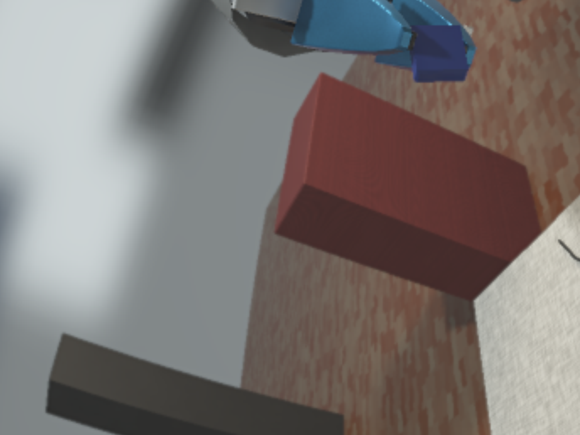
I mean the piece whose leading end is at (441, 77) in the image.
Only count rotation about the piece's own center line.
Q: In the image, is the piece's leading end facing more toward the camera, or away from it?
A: Toward
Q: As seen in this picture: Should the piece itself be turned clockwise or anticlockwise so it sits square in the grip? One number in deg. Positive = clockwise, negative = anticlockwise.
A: +22
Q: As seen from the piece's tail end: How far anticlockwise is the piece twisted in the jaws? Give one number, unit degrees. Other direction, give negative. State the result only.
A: -22
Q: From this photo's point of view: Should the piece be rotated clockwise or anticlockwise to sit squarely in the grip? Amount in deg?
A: 22° clockwise
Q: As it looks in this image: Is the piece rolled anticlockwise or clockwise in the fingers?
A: Anticlockwise
